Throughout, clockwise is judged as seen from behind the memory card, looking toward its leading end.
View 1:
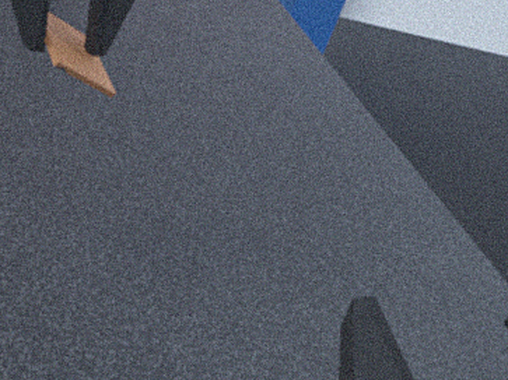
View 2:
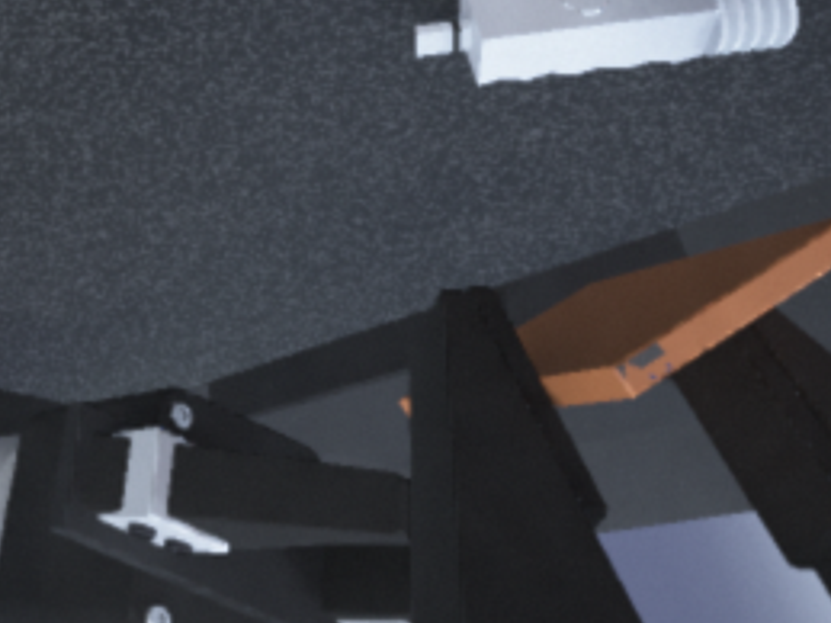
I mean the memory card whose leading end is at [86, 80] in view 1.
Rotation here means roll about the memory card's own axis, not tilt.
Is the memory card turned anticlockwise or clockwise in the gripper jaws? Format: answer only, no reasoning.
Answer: anticlockwise
